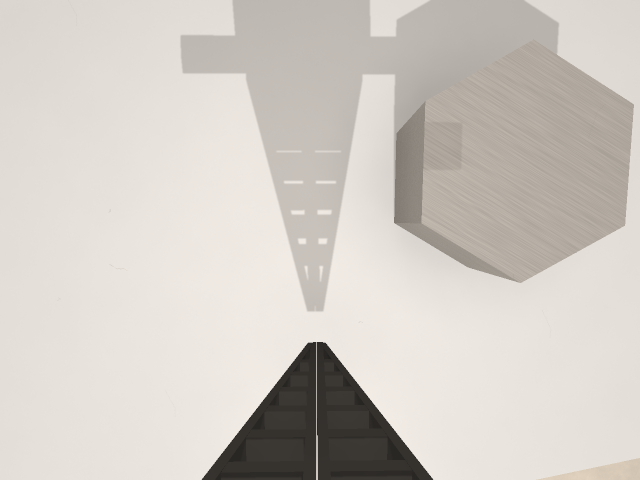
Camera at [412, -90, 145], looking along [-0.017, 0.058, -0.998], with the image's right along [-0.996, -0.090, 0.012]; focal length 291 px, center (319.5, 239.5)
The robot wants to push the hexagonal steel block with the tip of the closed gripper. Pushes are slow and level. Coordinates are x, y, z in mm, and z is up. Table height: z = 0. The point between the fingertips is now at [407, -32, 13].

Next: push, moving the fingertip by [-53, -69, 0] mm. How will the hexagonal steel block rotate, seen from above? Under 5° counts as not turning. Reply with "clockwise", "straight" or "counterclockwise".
straight

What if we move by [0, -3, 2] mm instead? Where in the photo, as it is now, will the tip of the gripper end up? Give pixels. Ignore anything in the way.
[317, 344]

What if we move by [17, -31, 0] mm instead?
[286, 278]

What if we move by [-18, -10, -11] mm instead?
[354, 322]
